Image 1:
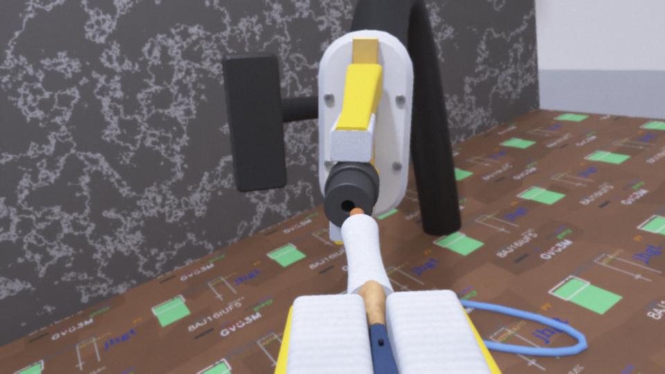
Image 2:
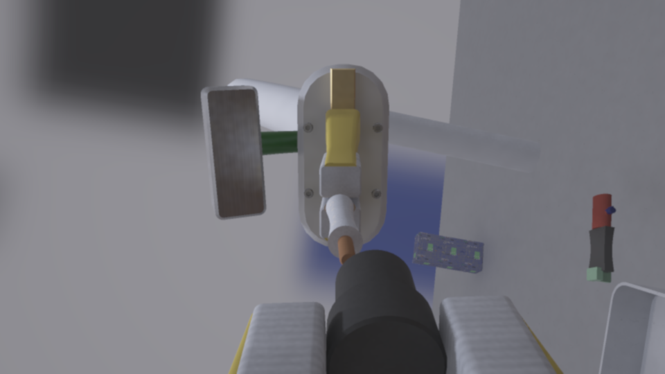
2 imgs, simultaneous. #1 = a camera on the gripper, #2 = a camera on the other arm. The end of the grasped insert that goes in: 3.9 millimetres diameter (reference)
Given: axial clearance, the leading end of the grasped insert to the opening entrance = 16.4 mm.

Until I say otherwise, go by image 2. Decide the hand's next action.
Tilt the grasped insert's back end 2 deg right and 7 deg toward the camera, pivoting on its tip. Move the grasped insert 4.9 mm right and 3.4 mm toward the camera. Then push it straight in.

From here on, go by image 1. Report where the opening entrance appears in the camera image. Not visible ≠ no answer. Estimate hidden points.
(347, 206)

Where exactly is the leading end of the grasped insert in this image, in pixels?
(356, 213)

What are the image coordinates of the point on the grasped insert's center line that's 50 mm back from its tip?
(374, 320)

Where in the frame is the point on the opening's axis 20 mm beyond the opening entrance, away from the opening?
(341, 234)

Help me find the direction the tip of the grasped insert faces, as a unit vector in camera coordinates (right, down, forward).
[-0.01, -0.30, 0.95]

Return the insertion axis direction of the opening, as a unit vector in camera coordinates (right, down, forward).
[0.11, -0.33, 0.94]

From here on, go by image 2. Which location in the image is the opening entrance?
(373, 283)

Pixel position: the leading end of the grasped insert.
(348, 260)

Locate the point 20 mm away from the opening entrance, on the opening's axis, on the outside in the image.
(367, 237)

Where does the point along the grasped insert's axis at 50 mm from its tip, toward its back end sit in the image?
(339, 204)

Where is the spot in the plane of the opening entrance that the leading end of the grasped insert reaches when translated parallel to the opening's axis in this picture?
(350, 300)

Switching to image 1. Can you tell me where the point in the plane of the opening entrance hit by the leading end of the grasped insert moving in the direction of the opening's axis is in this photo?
(360, 192)

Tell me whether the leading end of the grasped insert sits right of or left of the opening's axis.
right

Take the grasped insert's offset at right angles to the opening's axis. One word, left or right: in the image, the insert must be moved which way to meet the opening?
left

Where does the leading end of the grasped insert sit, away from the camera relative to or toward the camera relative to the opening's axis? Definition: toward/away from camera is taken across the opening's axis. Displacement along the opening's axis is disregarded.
toward
